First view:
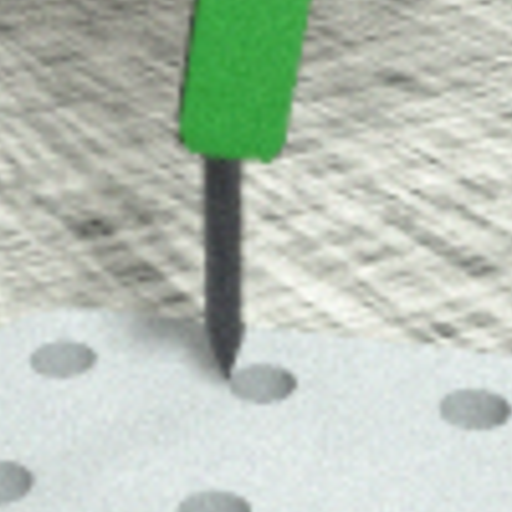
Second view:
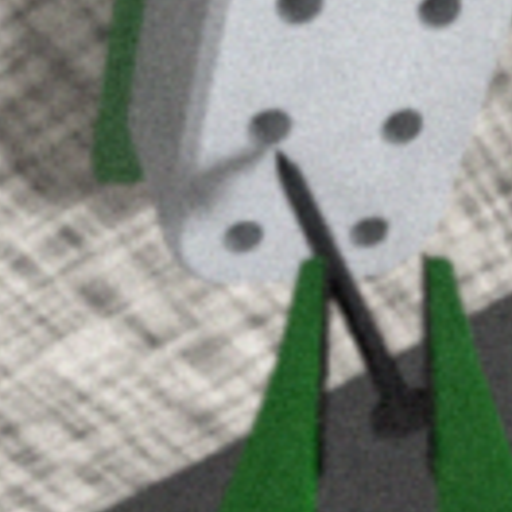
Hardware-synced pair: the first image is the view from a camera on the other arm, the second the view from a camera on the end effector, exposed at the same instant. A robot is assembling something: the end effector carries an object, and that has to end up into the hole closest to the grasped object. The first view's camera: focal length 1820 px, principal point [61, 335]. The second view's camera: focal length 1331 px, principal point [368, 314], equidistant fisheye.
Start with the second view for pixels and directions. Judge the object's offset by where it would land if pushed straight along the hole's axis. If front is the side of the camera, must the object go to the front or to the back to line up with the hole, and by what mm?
To the front, 3 mm.
